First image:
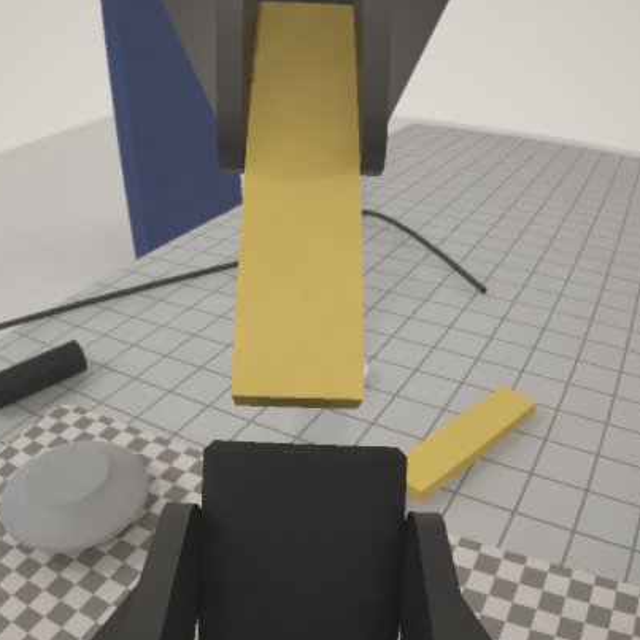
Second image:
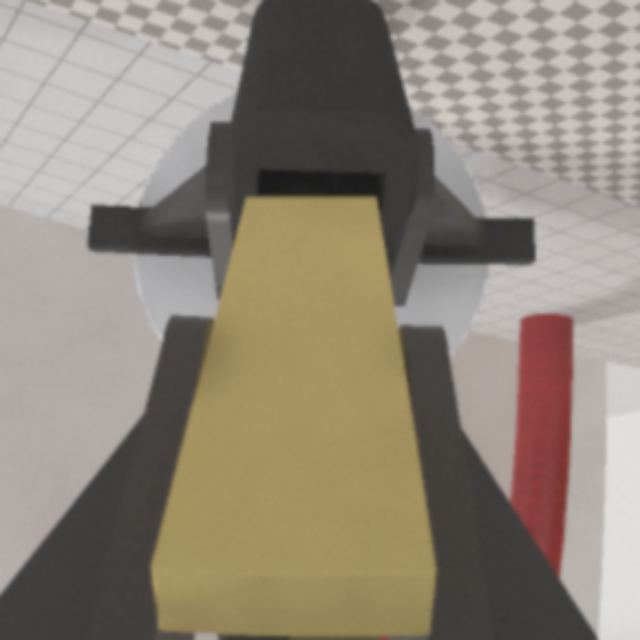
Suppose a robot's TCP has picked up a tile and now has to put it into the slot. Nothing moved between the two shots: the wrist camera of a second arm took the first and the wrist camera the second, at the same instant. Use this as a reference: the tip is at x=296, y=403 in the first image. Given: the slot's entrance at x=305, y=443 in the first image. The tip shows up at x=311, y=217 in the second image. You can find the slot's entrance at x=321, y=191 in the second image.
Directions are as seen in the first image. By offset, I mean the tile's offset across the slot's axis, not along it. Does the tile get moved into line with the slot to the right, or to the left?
right

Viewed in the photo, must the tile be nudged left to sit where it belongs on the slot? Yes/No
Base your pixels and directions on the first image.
No

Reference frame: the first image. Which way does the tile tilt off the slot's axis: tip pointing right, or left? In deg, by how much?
1° right

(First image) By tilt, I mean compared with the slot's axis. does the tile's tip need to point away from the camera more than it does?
yes

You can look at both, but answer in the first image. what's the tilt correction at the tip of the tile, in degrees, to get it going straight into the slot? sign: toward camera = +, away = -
-10°

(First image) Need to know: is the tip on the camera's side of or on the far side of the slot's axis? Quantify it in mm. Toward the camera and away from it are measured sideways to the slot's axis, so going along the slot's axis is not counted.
1 mm to the camera's side

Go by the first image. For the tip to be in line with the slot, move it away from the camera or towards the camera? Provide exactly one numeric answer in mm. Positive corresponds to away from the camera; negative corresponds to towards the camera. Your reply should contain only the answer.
1

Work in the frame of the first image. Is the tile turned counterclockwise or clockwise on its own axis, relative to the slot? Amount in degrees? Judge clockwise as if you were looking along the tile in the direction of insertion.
2° counterclockwise
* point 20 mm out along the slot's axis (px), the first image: x=310, y=313
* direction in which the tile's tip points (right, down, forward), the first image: [-0.02, 0.96, -0.29]
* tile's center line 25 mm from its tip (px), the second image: x=308, y=284
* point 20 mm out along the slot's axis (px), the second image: x=322, y=259
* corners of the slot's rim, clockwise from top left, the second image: x=257, y=169, x=386, y=173, x=382, y=212, x=257, y=209
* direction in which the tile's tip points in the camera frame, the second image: [0.04, -0.23, 0.97]
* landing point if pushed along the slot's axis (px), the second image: x=311, y=198
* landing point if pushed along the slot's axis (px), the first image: x=295, y=443

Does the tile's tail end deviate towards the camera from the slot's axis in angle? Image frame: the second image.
yes

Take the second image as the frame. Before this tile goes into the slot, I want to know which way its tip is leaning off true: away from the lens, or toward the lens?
Away from the lens
